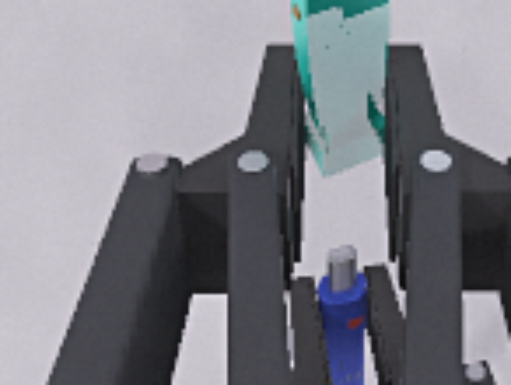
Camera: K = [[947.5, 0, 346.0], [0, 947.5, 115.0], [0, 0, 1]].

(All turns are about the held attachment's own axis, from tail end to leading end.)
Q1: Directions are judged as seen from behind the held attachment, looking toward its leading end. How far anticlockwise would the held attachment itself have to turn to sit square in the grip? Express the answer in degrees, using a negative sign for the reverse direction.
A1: -24
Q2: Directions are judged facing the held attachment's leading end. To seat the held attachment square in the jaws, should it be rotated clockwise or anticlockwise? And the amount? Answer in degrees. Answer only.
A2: Anticlockwise, 24 deg
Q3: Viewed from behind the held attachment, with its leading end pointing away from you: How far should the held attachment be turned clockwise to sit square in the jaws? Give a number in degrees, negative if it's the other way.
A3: 24
